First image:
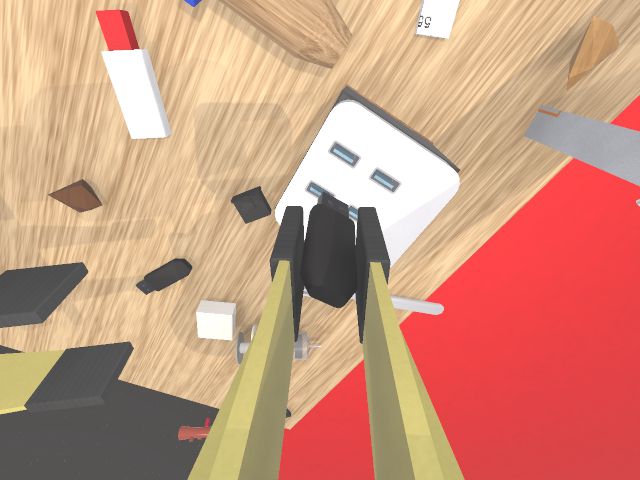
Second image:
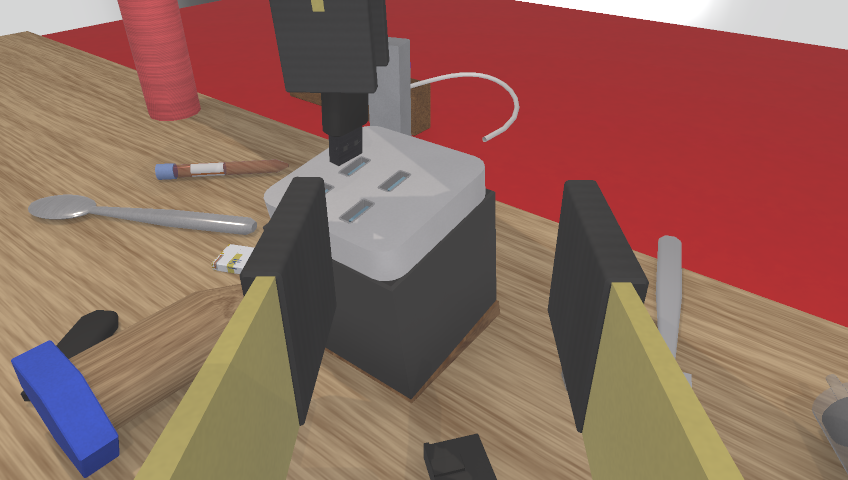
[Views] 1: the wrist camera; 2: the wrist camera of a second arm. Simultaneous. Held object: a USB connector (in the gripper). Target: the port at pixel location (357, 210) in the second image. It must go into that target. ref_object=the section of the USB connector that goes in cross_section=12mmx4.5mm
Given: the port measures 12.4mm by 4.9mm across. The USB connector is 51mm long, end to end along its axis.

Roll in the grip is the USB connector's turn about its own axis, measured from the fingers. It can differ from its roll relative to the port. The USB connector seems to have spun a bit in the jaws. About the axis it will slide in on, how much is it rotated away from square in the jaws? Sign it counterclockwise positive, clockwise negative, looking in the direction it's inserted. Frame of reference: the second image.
-30.4°

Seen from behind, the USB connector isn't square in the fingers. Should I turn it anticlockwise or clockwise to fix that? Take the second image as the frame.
anticlockwise

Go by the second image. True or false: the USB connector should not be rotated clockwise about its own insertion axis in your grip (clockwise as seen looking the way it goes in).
True

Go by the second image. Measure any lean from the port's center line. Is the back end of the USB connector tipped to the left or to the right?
right

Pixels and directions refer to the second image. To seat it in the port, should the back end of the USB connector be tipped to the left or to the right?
left

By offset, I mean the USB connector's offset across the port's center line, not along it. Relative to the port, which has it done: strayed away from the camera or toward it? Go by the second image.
away

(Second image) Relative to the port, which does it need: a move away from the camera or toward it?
toward
